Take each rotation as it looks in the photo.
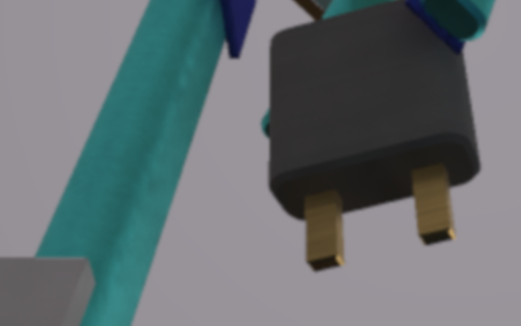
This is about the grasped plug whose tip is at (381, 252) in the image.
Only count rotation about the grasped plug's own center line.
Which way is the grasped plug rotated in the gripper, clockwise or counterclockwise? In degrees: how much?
clockwise, 31 deg
